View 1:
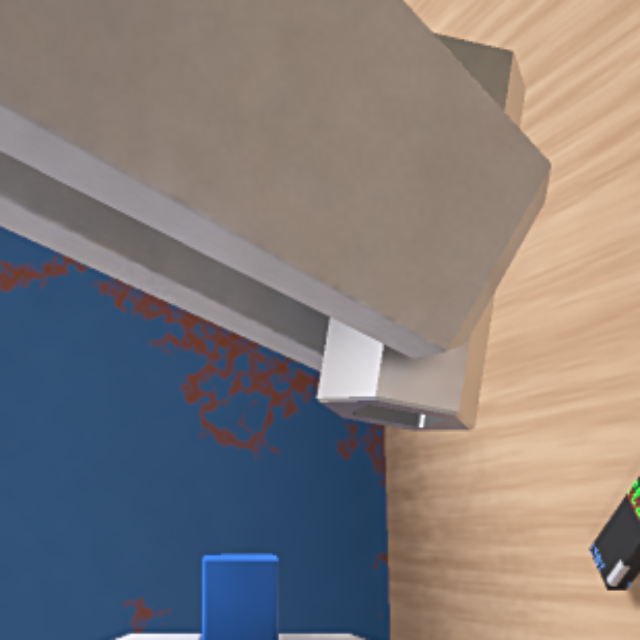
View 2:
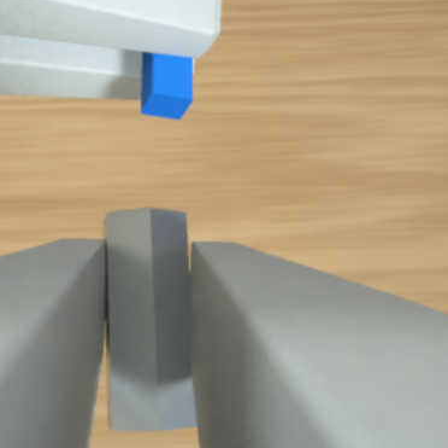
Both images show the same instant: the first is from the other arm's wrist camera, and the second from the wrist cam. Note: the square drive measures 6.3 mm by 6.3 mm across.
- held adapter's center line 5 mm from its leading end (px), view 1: (404, 359)
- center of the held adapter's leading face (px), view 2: (143, 215)
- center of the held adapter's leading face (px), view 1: (396, 416)
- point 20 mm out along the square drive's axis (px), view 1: (240, 323)
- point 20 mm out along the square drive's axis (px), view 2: (165, 235)
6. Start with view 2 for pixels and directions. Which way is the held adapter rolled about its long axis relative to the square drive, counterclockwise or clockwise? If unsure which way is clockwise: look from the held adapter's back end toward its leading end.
counterclockwise
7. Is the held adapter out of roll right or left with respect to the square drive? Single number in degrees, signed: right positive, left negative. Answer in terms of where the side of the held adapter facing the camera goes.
-8
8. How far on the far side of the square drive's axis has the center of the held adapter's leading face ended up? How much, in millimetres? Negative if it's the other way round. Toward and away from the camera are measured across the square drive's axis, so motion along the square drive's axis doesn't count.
13.0
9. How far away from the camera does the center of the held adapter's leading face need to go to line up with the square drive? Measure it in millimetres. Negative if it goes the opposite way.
-13.0
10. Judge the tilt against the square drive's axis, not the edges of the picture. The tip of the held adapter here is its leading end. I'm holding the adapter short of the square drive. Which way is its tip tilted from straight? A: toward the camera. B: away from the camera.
A
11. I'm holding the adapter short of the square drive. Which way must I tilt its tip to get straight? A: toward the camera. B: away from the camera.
B
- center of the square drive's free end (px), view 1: (240, 557)
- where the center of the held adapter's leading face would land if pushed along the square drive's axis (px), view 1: (395, 557)
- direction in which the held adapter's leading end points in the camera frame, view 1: [-0.16, 0.98, -0.07]
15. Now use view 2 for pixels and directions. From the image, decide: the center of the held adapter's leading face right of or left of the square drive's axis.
left
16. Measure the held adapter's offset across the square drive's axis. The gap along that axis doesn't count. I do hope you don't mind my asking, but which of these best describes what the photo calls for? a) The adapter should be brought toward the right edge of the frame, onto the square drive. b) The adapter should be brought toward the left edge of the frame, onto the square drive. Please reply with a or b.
a
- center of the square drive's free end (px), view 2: (166, 106)
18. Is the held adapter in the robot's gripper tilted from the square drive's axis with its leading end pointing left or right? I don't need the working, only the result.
left
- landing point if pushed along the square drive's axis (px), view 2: (145, 146)
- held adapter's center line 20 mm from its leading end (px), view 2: (148, 348)
